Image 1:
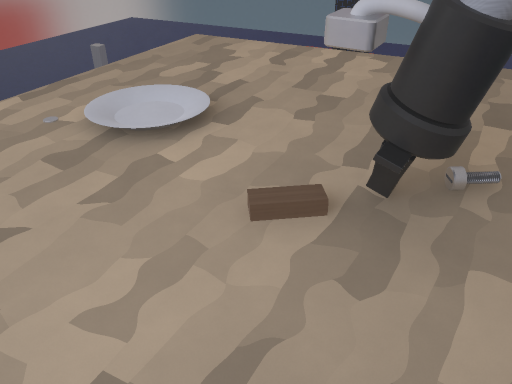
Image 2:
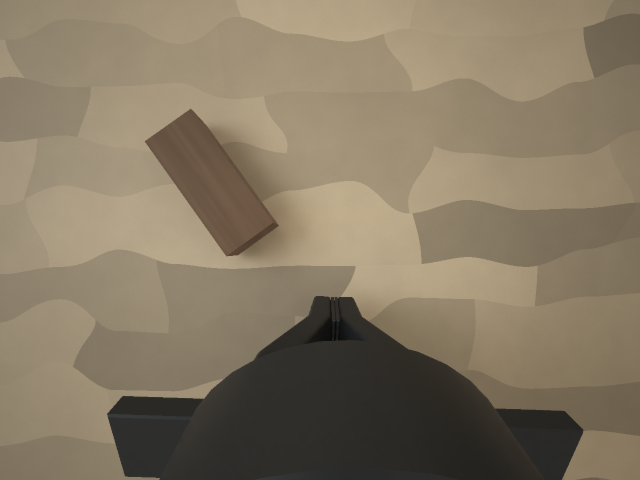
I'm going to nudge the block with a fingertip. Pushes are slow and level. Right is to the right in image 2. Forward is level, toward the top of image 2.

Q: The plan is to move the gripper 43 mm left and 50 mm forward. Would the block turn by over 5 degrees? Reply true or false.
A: false

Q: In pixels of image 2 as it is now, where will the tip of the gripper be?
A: (247, 217)

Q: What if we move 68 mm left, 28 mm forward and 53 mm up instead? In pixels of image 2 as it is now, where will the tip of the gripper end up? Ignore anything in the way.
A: (105, 268)

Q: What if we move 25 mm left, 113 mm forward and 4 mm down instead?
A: (284, 99)

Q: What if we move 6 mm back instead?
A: (333, 329)

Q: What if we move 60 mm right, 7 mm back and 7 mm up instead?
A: (463, 337)
